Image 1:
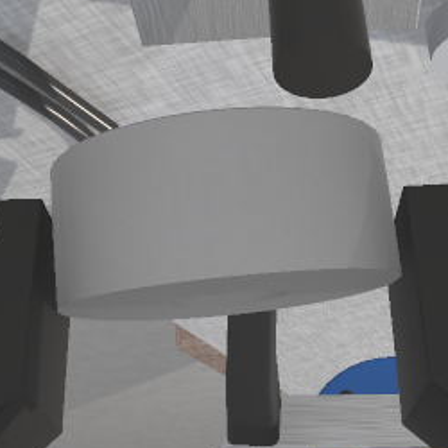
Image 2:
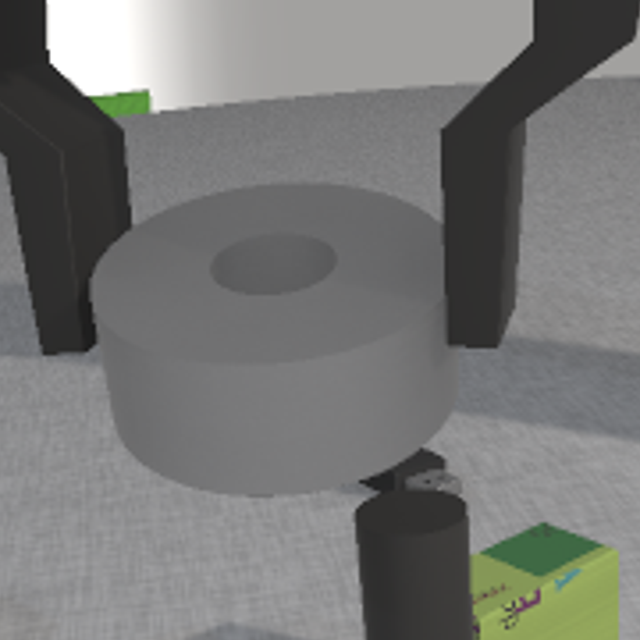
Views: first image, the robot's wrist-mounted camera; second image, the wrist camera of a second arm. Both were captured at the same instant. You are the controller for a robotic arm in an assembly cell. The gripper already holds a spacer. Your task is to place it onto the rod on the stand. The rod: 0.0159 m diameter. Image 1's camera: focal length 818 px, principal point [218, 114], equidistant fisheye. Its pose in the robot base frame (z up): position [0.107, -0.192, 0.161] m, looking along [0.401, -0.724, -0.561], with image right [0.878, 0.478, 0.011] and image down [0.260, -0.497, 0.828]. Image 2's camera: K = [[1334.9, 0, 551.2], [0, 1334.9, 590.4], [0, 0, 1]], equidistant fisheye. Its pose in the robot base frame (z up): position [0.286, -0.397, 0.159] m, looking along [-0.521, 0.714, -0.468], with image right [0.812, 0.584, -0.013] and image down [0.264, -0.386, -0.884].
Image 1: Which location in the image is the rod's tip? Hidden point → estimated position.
[323, 69]
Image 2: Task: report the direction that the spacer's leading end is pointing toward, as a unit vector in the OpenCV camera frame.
[-0.04, 0.73, 0.68]
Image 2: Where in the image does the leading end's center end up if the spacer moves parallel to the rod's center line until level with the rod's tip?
[295, 505]
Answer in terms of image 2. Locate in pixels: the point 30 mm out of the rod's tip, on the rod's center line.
[398, 301]
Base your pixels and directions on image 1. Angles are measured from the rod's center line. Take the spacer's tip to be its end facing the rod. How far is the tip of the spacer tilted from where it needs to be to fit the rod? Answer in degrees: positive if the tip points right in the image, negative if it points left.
-4°
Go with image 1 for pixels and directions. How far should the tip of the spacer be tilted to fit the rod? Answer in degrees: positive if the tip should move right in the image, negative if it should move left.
+4°
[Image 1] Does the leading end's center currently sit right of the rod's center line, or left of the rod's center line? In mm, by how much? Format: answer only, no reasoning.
left, 16.9 mm
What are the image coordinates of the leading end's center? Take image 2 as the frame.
[284, 388]
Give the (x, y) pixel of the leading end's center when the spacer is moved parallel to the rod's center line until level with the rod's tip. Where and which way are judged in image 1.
[215, 67]
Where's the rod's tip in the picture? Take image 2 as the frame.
[411, 511]
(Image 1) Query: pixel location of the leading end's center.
[216, 164]
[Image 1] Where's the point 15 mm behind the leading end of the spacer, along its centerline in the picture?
[226, 266]
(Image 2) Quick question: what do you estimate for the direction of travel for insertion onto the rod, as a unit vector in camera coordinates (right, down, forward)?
[0.01, 0.88, 0.47]
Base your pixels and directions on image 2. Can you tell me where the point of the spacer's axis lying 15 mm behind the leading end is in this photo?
[276, 294]
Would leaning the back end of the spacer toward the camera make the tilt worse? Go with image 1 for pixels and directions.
No
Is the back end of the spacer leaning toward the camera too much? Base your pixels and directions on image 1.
No
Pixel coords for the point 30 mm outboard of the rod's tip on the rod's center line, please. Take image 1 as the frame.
[340, 243]
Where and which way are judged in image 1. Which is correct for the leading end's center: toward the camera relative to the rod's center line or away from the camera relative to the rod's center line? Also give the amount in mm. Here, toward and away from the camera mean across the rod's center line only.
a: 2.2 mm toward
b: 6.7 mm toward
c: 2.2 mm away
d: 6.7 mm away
a
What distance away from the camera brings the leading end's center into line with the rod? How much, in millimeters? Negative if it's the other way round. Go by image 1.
+2.2
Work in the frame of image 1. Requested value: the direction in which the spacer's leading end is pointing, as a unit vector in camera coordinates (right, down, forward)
[-0.10, -0.94, 0.33]
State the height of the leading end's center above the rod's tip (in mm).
17.5 mm
